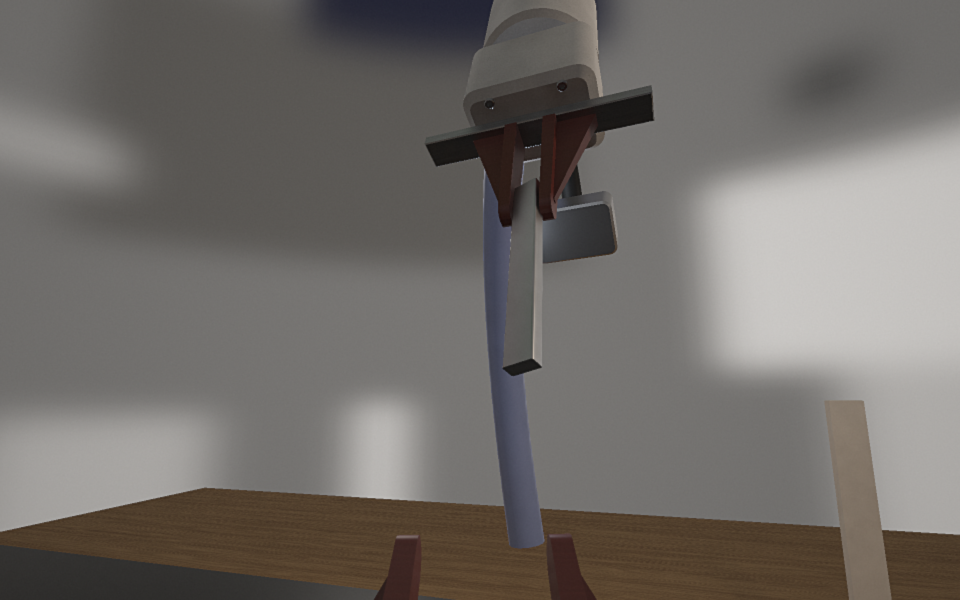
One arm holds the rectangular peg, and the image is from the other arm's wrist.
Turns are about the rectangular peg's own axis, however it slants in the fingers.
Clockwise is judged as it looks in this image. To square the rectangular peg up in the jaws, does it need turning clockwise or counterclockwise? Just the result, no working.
Clockwise

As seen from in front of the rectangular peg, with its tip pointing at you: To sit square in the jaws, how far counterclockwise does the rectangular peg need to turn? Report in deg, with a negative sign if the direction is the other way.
-18

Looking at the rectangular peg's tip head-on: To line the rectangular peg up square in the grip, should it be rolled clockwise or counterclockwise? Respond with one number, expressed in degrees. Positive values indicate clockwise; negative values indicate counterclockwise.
+18

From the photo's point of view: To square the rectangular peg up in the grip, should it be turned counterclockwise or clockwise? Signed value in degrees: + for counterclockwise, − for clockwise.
-18
